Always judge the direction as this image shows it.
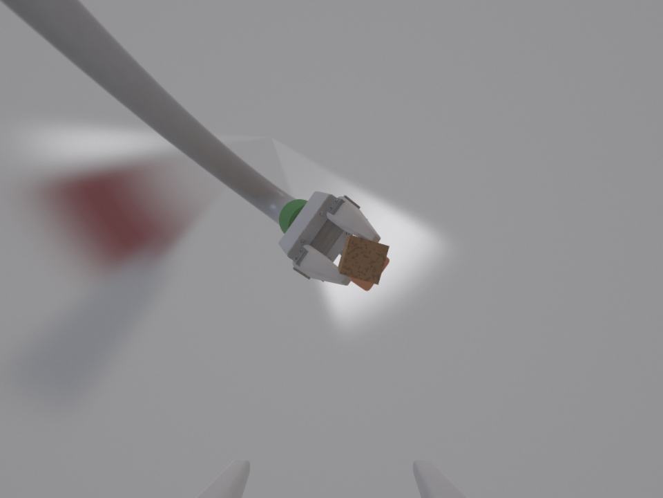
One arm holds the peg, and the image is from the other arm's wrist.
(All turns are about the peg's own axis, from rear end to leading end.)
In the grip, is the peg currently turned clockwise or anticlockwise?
Anticlockwise
